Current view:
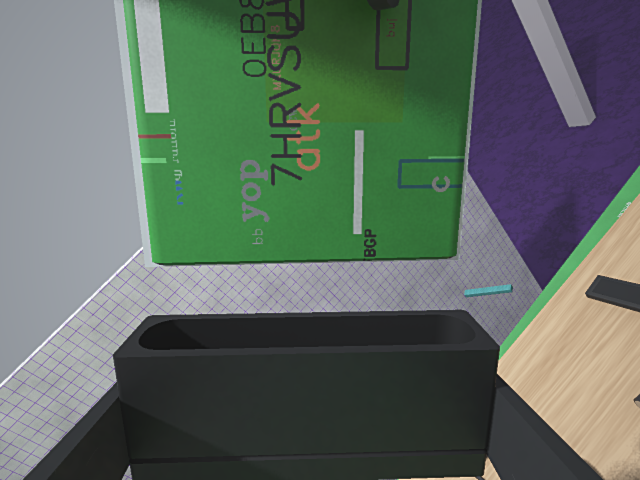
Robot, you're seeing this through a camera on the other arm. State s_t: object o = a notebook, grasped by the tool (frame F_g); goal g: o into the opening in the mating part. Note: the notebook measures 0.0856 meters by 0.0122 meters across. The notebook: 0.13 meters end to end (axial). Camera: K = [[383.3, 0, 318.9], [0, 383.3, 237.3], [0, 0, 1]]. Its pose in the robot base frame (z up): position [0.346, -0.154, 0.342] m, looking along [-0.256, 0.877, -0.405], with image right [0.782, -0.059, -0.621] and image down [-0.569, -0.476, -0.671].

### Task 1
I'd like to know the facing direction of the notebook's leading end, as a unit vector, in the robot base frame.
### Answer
[-0.61, -0.25, -0.75]
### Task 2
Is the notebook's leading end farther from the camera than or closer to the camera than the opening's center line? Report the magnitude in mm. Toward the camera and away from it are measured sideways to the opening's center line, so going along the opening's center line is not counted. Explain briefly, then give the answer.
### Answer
Leading end at (307,257), opening at (309,330)
Gap along the axis ≈ 18.5 mm
Pushed straight in, it lands at (308,317)
Its miss has a component of 12.9 px farther from the camera
Scale that way ≈ 1.65 px/mm
Offset = 12.9 / 1.65 = 7.8 mm
Final answer: farther, 7.8 mm
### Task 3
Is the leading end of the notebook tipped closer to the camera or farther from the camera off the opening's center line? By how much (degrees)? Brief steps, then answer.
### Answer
If it were straight, the notebook would be seen about 73° from end-on
It's seen about 73° from end-on
Its rear end leans 73 - 73 = 0°
Final answer: 0 degrees
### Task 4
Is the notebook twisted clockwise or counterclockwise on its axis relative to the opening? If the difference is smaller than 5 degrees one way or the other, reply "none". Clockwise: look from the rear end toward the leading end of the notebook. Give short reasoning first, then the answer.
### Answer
Across its leading end, its midline runs from (154,261) to (453,254)
Matched to the opening, that would run from (156,259) to (454,255)
So it's rolled about 2° counterclockwise
Final answer: none
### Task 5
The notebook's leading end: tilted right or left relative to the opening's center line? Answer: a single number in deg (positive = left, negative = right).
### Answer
0
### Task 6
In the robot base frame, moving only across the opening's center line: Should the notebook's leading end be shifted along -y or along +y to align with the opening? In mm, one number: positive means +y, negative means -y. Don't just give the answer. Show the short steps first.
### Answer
Move right ≈ 0.2 mm, along [0.78, -0.03, -0.62]
Move farther from the camera ≈ -7.9 mm, along [-0.13, 0.97, -0.20]
y: 0.2 × -0.03 + -7.9 × 0.97 = -7.7 mm
Final answer: -7.7
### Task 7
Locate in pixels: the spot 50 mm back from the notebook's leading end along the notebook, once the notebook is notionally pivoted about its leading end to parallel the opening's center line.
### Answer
(305,66)
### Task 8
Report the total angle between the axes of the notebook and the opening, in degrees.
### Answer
1 degree
